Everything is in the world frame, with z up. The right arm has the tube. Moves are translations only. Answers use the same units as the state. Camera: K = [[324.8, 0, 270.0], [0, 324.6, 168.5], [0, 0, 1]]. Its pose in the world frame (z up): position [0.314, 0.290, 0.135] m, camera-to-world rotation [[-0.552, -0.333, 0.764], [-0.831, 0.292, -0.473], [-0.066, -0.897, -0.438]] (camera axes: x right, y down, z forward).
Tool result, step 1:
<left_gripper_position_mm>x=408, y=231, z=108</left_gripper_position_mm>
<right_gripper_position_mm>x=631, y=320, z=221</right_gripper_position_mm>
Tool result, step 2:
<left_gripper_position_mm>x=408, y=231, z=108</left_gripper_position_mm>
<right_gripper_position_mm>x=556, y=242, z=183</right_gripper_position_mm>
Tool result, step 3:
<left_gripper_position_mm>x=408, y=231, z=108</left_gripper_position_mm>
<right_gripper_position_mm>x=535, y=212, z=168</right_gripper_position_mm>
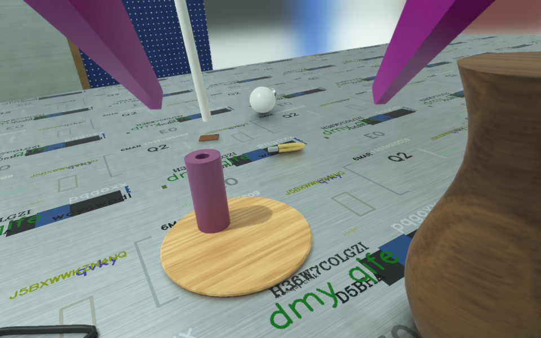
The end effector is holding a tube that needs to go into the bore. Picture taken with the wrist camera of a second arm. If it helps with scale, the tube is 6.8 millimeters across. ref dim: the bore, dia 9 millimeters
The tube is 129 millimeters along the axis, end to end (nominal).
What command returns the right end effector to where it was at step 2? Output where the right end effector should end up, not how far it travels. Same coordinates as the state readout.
x=556, y=242, z=183
